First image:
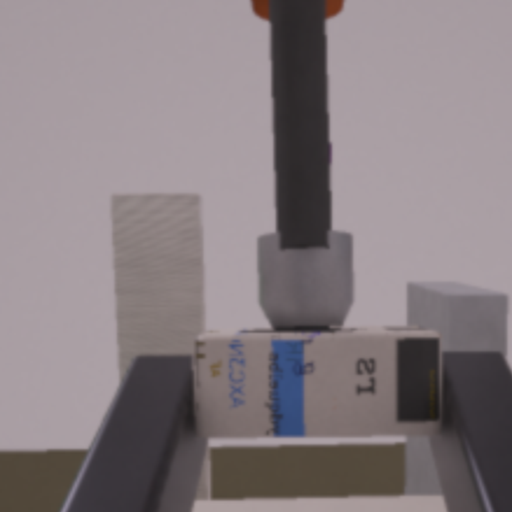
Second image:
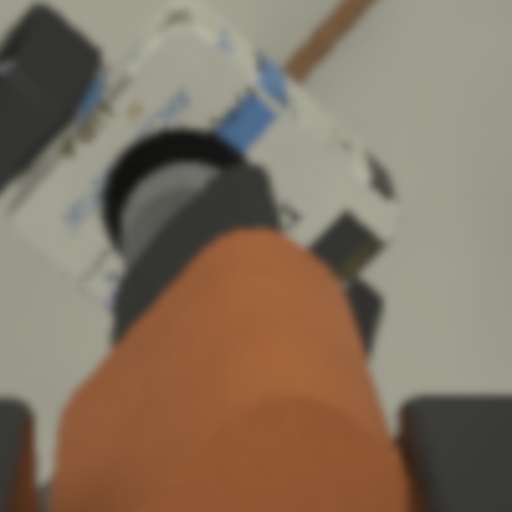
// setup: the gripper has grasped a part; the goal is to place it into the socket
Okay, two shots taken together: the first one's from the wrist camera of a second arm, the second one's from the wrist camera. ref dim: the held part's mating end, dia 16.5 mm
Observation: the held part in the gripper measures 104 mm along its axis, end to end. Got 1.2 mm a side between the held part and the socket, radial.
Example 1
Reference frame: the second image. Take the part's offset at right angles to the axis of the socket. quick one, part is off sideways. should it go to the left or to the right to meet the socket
to the left

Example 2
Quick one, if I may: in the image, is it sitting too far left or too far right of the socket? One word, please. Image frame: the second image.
right

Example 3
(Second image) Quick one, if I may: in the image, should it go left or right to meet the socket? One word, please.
left

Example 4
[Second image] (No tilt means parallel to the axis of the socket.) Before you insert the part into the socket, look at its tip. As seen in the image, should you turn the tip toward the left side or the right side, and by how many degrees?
The right side, 2 degrees

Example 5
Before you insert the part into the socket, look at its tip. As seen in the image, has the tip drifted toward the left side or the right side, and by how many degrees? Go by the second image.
The left side, 2 degrees

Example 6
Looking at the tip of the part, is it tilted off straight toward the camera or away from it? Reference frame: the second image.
Away

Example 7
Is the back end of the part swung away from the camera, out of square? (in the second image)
No

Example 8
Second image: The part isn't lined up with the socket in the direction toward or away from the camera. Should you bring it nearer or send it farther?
Nearer
